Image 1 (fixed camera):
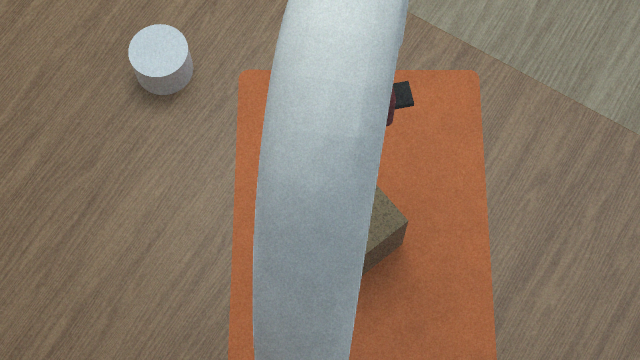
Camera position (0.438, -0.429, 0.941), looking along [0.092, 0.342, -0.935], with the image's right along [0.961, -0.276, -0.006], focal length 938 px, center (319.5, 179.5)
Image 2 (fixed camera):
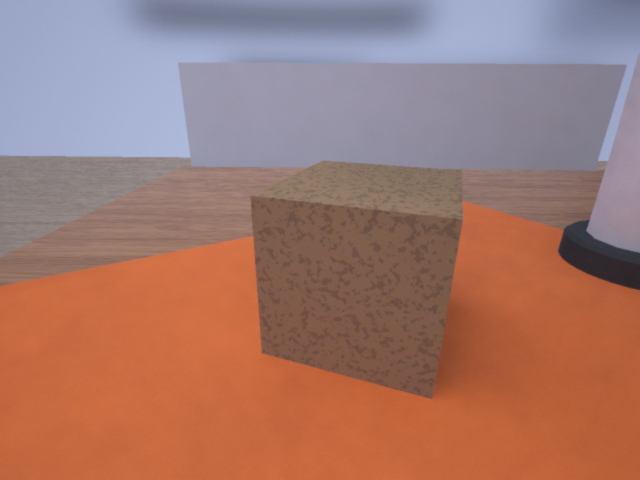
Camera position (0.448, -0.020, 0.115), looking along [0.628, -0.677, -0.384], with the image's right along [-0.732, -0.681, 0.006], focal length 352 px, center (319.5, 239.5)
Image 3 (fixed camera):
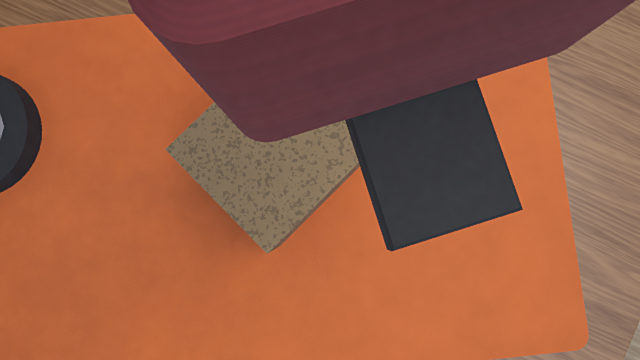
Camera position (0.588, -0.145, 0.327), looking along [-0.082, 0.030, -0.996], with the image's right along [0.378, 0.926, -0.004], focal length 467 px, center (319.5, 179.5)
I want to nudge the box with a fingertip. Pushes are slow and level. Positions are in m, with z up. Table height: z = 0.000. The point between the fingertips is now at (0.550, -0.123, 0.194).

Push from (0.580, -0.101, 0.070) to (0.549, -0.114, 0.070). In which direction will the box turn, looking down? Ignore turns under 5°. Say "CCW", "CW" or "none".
CCW

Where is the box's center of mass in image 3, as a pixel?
(278, 155)
